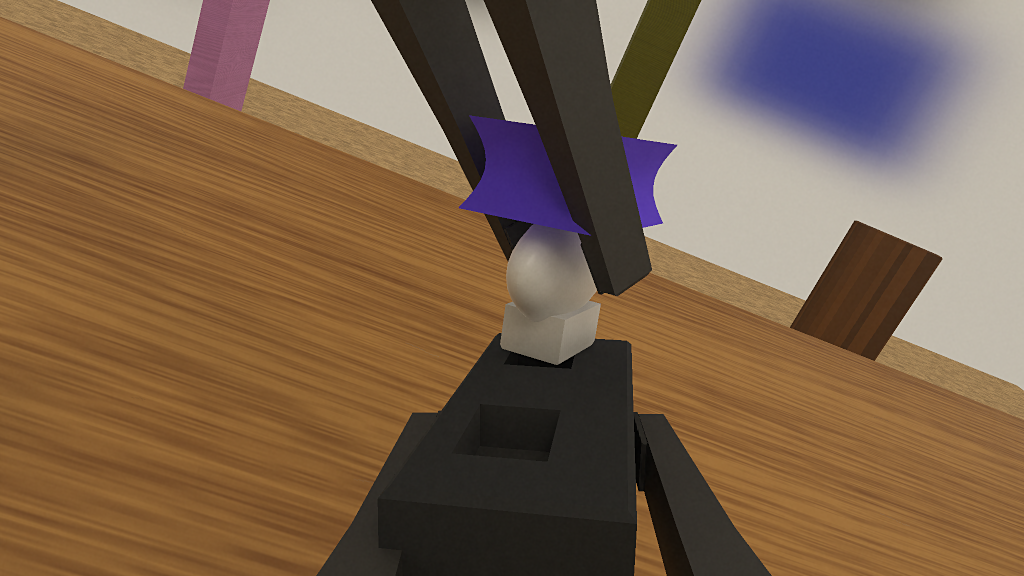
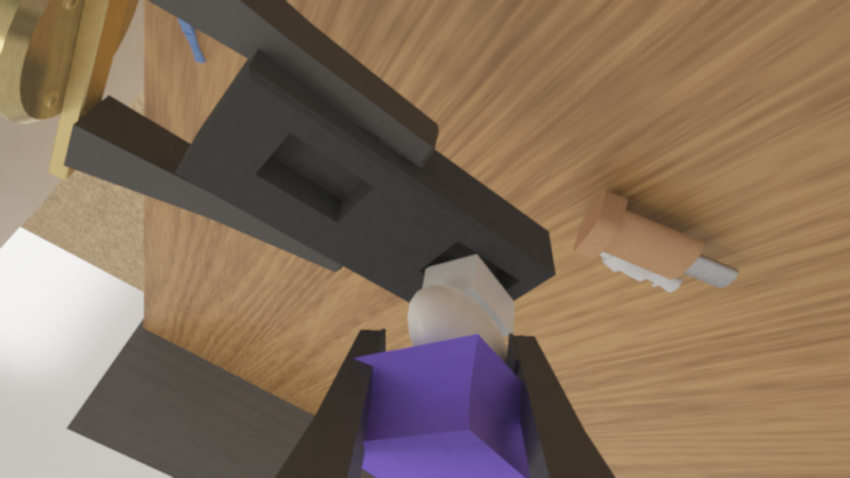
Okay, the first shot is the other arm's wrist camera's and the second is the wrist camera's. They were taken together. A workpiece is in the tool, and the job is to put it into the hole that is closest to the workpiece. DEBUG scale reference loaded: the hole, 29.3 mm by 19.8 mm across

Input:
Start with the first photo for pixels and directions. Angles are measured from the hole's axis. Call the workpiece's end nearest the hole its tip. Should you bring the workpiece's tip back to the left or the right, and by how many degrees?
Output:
The right, 7°

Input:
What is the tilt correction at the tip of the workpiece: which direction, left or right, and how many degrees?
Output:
Right, 7°

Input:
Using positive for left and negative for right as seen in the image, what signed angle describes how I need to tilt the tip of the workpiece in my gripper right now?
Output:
-7°

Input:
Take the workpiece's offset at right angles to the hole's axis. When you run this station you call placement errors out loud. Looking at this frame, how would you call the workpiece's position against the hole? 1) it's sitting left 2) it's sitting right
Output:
2

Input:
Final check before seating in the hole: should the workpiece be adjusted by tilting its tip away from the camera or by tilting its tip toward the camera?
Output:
It should be adjusted by tilting its tip 2° toward the camera.

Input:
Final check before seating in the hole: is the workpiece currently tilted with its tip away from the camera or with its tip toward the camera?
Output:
It is tilted with its tip 2° away from the camera.

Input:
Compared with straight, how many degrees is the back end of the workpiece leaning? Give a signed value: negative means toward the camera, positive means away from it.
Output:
-2°

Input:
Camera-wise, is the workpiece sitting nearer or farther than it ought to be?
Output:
farther
